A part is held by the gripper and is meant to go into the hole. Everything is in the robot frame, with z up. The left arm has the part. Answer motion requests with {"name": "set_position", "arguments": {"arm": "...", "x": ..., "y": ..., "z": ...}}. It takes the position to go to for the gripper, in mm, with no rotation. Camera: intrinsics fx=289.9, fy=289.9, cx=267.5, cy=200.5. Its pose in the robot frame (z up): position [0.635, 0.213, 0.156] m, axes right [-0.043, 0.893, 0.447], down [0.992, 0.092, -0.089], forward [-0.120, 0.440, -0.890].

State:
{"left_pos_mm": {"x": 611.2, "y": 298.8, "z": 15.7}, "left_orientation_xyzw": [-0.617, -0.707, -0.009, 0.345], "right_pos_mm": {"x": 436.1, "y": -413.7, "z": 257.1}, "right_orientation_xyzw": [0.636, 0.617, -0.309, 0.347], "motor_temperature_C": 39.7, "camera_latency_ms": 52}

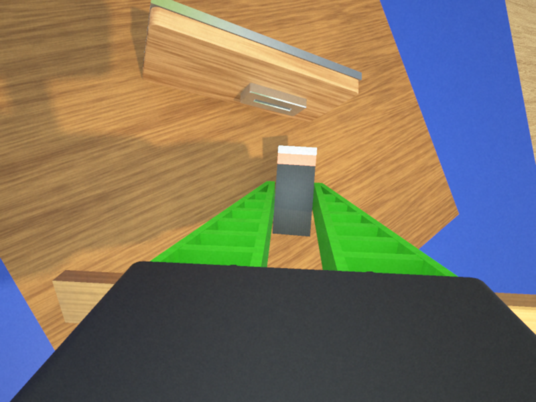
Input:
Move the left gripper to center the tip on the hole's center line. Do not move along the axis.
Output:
{"name": "set_position", "arguments": {"arm": "left", "x": 611.2, "y": 283.9, "z": 13.5}}
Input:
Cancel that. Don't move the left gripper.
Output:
{"name": "set_position", "arguments": {"arm": "left", "x": 611.2, "y": 298.8, "z": 15.7}}
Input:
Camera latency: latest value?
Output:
52 ms
